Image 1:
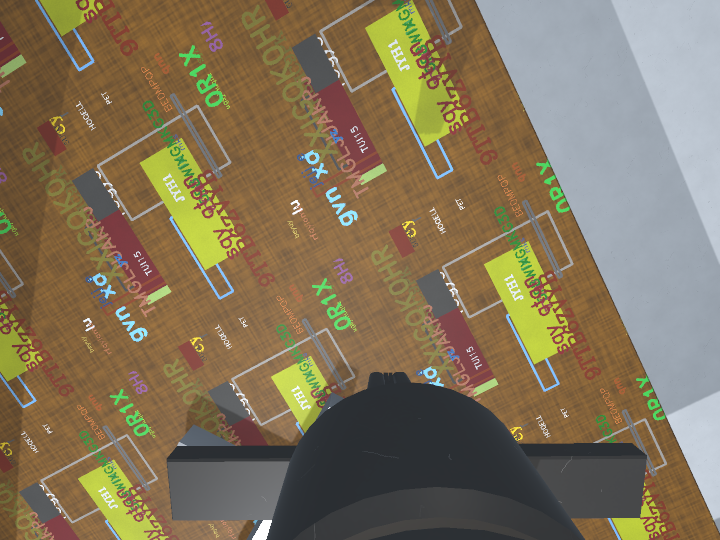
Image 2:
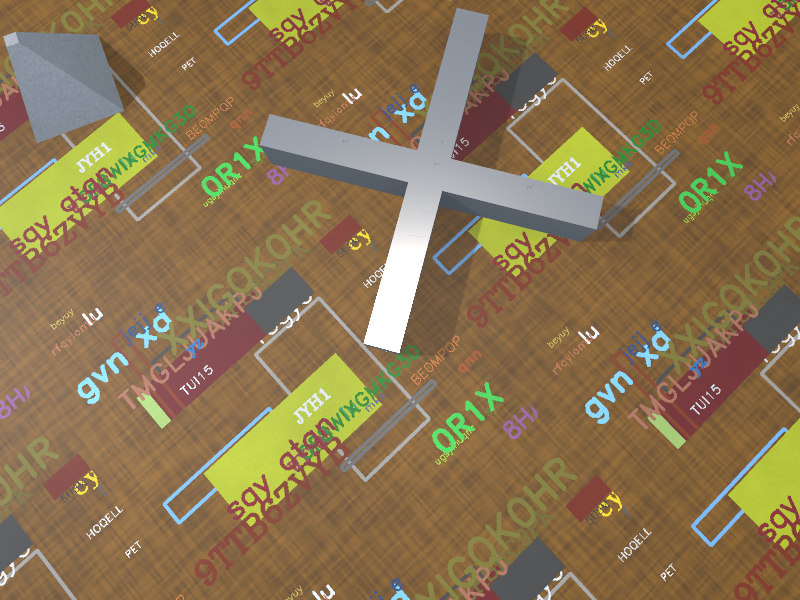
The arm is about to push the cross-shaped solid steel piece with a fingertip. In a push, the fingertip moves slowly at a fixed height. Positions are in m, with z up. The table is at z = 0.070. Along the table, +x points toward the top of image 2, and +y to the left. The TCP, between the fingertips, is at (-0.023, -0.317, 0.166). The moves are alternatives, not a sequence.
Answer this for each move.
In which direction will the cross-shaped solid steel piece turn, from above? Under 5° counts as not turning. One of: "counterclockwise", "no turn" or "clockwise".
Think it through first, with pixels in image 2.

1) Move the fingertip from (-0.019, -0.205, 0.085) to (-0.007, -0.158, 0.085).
Center of mass: (428, 179)
Path: (491, 230) to (391, 204)
Looking along the push, its line passes 0.019 m left of the center of mass.
Pushing on the left turns it clockwise.
Answer: clockwise

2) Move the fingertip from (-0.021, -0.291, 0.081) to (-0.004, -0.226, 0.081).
Center of mass: (428, 179)
Path: (674, 236) to (532, 201)
Looking along the push, its line passes 0.002 m right of the center of mass.
That leaves almost no lever to turn it.
Answer: no turn

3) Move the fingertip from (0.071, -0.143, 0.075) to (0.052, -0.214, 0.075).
Center of mass: (428, 179)
Path: (363, 66) to (503, 99)
Looking along the push, its line passes 0.053 m left of the center of mass.
Pushing on the left turns it clockwise.
Answer: clockwise

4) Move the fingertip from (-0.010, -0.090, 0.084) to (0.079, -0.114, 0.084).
Center of mass: (428, 179)
Path: (247, 212) to (303, 41)
Looking along the push, its line passes 0.078 m left of the center of mass.
Pushing on the left turns it clockwise.
Answer: clockwise

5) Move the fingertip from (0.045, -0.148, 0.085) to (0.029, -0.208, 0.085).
Center of mass: (428, 179)
Path: (370, 103) to (495, 133)
Looking along the push, its line passes 0.028 m left of the center of mass.
Pushing on the left turns it clockwise.
Answer: clockwise
